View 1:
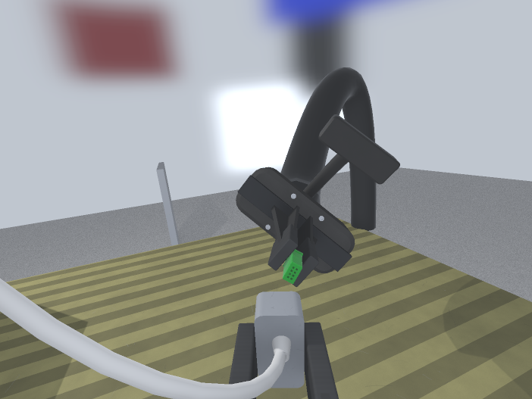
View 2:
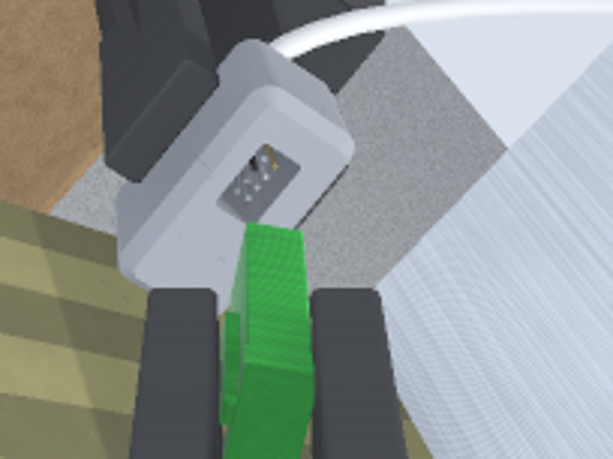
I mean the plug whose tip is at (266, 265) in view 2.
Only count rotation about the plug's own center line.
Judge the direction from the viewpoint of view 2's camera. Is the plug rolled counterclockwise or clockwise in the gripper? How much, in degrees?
12° clockwise
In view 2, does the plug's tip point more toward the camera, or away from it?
Away
